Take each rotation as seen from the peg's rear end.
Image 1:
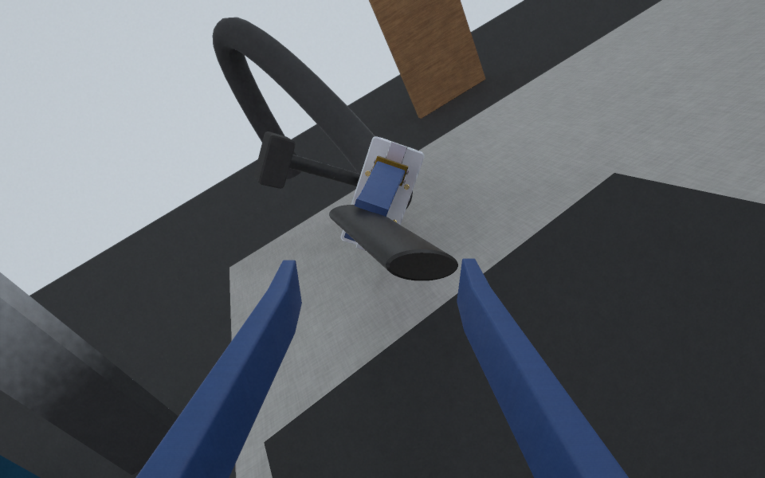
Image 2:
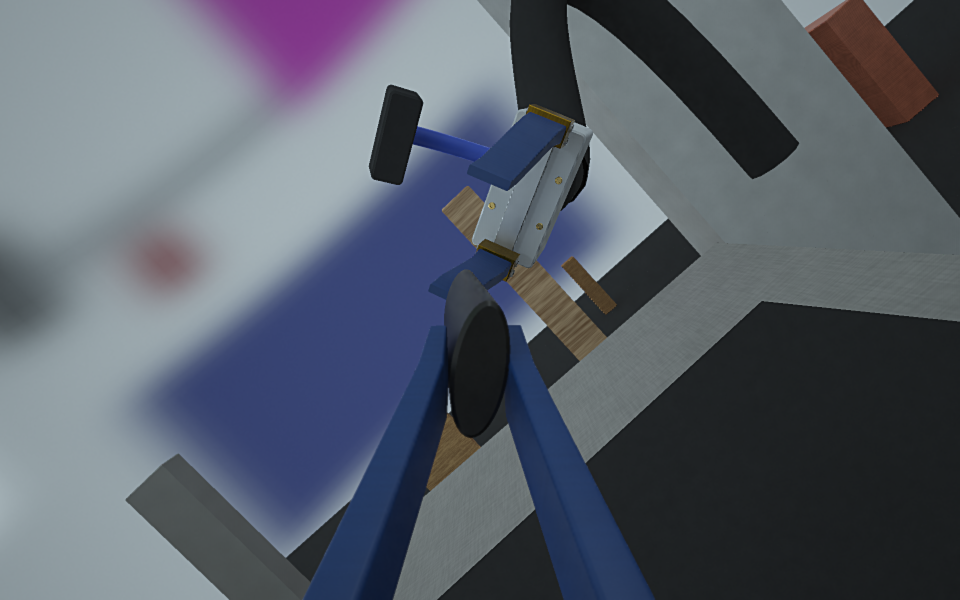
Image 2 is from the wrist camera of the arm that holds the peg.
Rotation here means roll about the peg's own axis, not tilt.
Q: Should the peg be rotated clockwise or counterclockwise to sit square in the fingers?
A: counterclockwise
